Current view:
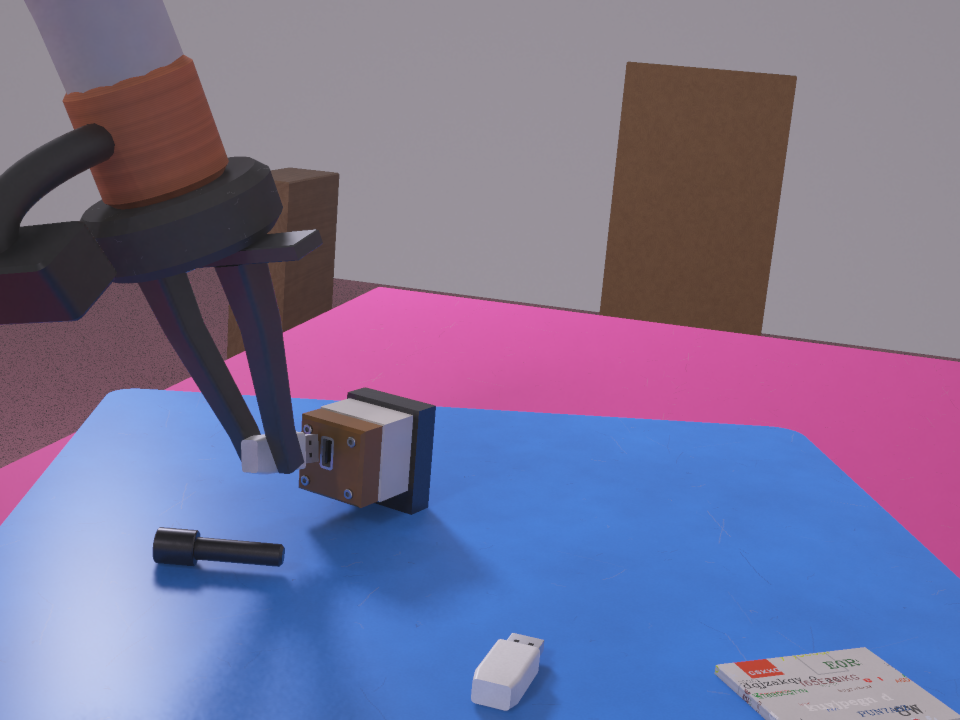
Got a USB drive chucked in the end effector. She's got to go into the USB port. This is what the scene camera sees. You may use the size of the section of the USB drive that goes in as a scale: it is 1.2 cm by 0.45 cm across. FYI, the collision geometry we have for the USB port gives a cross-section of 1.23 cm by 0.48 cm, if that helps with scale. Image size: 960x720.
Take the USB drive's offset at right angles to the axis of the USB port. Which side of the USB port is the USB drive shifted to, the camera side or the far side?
The far side, 3.7 mm.

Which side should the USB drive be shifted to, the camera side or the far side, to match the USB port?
The camera side, 3.7 mm.

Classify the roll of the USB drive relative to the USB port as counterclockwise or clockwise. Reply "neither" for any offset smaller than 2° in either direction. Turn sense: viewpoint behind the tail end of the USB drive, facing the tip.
counterclockwise

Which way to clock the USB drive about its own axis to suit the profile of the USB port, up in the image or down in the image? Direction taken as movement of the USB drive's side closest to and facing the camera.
down

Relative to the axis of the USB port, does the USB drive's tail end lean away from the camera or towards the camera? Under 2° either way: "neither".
towards

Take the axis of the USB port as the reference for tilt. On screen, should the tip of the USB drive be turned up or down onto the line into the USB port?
up

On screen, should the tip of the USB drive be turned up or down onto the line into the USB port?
up

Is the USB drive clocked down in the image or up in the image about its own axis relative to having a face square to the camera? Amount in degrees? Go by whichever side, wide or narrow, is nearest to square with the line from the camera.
down, 7°

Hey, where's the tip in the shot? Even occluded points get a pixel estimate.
(314, 447)

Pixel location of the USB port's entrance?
(326, 453)

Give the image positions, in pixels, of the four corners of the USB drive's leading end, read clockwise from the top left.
(310, 433), (318, 433), (319, 461), (311, 461)

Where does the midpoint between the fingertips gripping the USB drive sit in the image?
(274, 466)

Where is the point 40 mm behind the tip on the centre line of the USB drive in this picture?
(252, 456)

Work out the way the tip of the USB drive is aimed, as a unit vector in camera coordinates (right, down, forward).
[0.51, -0.03, 0.86]

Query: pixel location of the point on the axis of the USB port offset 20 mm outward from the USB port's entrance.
(296, 463)

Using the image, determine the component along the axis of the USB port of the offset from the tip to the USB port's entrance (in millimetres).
2.2 mm

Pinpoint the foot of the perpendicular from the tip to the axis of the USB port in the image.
(323, 454)

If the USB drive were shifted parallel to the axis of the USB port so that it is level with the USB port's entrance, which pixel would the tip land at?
(318, 446)

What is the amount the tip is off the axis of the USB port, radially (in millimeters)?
5.3 mm
